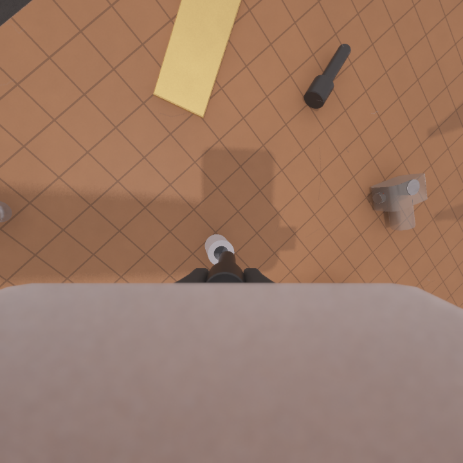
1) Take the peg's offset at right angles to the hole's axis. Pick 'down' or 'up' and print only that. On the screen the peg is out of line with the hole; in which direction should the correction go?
down

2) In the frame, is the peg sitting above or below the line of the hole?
Above

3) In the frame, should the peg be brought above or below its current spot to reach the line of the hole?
Below

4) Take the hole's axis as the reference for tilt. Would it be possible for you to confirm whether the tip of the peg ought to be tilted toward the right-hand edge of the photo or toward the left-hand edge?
It ought to be tilted toward the left-hand edge.

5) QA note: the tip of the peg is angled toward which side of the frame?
Right
